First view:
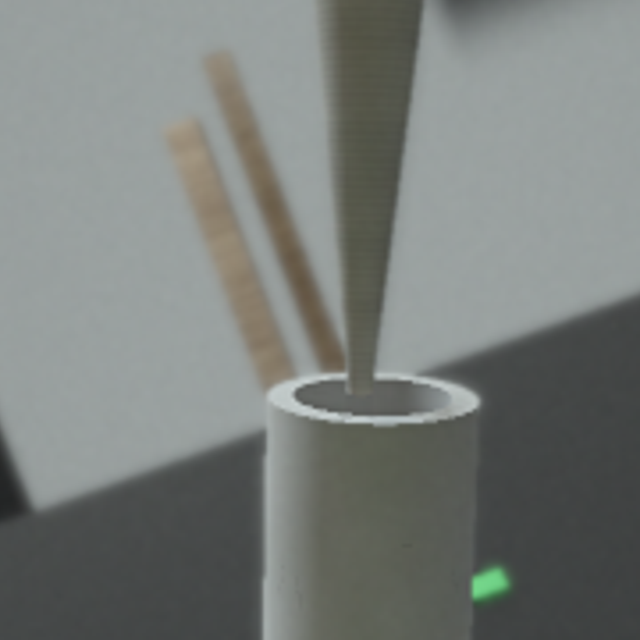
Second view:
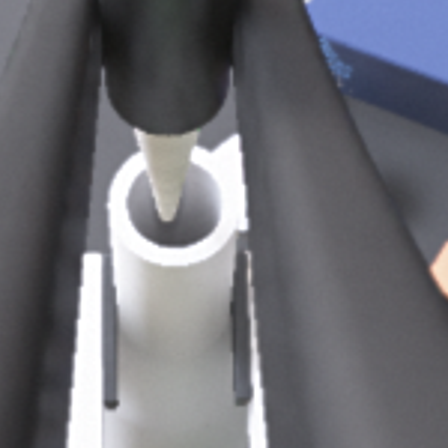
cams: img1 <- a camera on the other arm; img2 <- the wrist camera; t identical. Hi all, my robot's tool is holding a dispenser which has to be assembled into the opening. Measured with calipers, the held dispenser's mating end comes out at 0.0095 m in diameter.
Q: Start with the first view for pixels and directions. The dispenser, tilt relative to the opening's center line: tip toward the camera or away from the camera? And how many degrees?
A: 0°

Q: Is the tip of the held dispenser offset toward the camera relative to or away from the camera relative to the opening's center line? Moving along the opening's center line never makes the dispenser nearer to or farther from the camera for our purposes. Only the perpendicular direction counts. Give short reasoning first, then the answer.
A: The first view: tip at (359, 392), opening at (372, 395)
The second view: tip at (167, 213), opening at (174, 203)
Let g be the gap along the axis, d the offset away from the first view's camera, and s the offset to the right in the first view
s ≈ -1.0 mm
In the first view it looks 0.2 mm out along the axis: 0.97 g + 0.24 d = 0.2
In the second view it looks -1.4 mm out along the axis: 0.4 g + 0.92 d + 0.04 s = -1.4
Solving: g = 0.6 mm, d = -1.8 mm
So: Toward

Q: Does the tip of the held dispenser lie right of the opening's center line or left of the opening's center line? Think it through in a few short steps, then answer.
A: Tip at (359, 392), opening at (372, 395)
Gap along the axis ≈ 0.6 mm
Pushed straight in, it lands at (359, 400)
Its miss has a component of 12.9 px left
Scale that way ≈ 13.03 px/mm
Offset = 12.9 / 13.03 = 1.0 mm
So: Left
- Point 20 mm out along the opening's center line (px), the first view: (379, 136)
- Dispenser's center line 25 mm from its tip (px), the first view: (367, 59)
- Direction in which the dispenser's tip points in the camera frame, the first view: [-0.02, 1.00, 0.09]
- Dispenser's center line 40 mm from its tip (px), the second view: (167, 61)
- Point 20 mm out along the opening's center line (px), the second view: (175, 133)
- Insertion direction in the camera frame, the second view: [0.00, 0.54, 0.84]
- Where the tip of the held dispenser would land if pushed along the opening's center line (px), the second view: (167, 215)
